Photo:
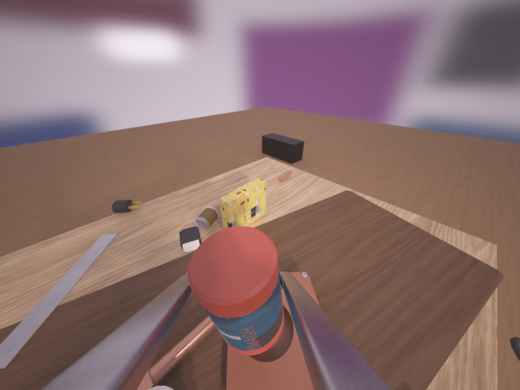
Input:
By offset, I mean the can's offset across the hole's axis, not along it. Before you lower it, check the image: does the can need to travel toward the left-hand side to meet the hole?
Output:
No
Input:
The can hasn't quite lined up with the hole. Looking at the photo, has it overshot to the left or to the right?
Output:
It has overshot to the left.
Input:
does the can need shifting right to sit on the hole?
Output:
yes
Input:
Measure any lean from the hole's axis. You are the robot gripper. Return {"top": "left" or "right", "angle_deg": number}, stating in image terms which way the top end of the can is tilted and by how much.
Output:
{"top": "left", "angle_deg": 7}
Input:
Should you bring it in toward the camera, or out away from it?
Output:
Out away from it
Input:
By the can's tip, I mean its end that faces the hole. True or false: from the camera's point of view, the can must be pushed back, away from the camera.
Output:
True
